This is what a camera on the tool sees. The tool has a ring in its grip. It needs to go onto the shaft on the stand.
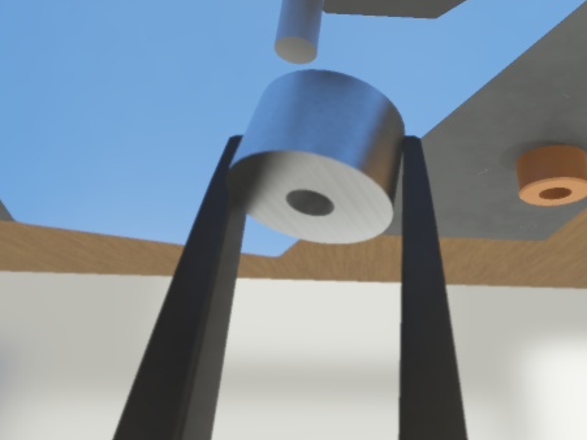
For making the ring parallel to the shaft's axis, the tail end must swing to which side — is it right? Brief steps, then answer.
Leading end at x=333, y=125
10 mm back along its center line: x=321, y=164
If it were straight, that would be at x=328, y=170
The difference has a component of 8.2 px left
At about 5.41 px/mm, that's 8.2 / 5.41 = 1.5 mm
Its tail end leans asin(1.5 / 10) = 9° that way, so its leading end points right
Final answer: Yes
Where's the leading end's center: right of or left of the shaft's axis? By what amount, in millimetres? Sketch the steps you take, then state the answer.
Leading end at x=333, y=125, shaft at x=295, y=50
Gap along the axis ≈ 11.2 mm
Pushed straight on, it lands at x=337, y=78
Its miss has a component of 44.6 px right
Scale that way ≈ 5.1 px/mm
Offset = 44.6 / 5.1 = 8.7 mm
Final answer: Right, 8.7 mm
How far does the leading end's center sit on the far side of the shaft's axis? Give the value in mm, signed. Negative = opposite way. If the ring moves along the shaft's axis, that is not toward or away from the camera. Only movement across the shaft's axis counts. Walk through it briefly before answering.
Leading end at x=333, y=125, shaft at x=295, y=50
Gap along the axis ≈ 11.2 mm
Pushed straight on, it lands at x=337, y=78
Its miss has a component of 21.1 px away from the camera
Scale that way ≈ 3.07 px/mm
Offset = 21.1 / 3.07 = 6.9 mm
Final answer: 6.9
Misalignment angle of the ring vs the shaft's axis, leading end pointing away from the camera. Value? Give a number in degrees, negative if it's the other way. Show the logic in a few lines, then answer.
Leading end at x=333, y=125
10 mm back along its center line: x=321, y=164
If it were straight, that would be at x=328, y=170
The difference has a component of 3.8 px toward the camera
At about 2.27 px/mm, that's 3.8 / 2.27 = 1.7 mm
Its tail end leans asin(1.7 / 10) = 10° that way, so its leading end points away from the camera
Final answer: 10
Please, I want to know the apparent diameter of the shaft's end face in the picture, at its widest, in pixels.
44 px
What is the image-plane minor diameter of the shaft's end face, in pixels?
27 px
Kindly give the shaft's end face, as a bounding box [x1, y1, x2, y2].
[274, 36, 317, 64]
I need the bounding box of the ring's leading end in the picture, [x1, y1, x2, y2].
[260, 68, 405, 169]
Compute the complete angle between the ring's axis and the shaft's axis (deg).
13°
